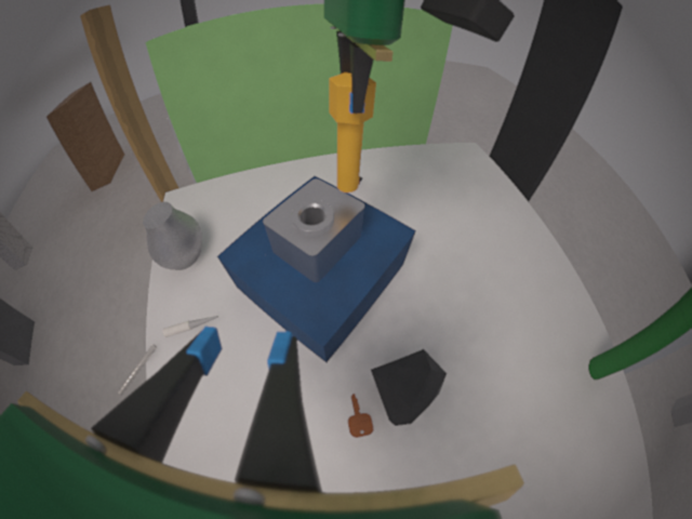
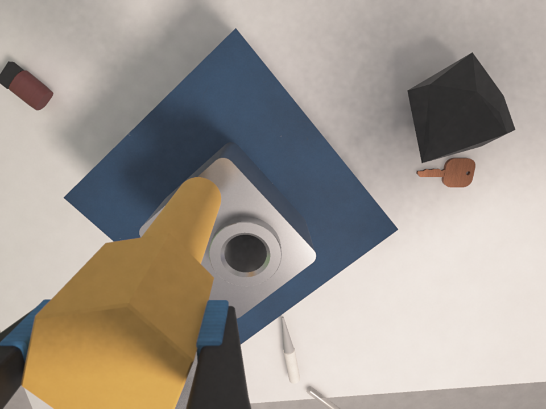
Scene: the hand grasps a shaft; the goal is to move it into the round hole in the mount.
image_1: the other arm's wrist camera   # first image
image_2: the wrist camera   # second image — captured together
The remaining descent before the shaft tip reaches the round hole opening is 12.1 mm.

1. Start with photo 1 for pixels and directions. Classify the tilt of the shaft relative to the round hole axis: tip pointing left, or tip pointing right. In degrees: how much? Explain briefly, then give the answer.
Tip at (347, 185)
50 mm back along its center line: (349, 142)
If it were straight, that would be at (349, 142)
The difference has a component of 0.1 px right
At about 1.17 px/mm, that's 0.1 / 1.17 = 0.1 mm
Its back end leans asin(0.1 / 50) = 0° that way
Answer: 0°

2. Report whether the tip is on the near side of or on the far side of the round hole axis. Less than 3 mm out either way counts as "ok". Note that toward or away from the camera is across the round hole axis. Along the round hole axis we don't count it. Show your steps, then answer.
Photo 1: tip at (347, 185), round hole at (312, 214)
Photo 2: tip at (199, 198), round hole at (245, 255)
Let g be the gap along the axis, d the offset away from photo 1's camera, and s the offset to the right in photo 1
s ≈ 34.6 mm
In photo 1 it looks 25.3 mm out along the axis: 0.68 g + 0.73 d - 0.07 s = 25.3
In photo 2 it looks -25.3 mm across the axis (right is positive): -1.0 d + 0.04 s = -25.3
Solving: g = 12.1 mm, d = 26.7 mm
Answer: far side
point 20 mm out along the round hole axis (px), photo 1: (311, 199)
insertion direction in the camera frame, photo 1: [-0.03, 0.55, 0.84]
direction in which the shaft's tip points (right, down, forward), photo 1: [-0.03, 0.54, 0.84]
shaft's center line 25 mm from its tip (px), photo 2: (189, 217)
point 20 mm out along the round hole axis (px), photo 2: (243, 274)
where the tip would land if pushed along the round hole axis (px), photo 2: (203, 190)
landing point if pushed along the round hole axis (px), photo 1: (347, 194)
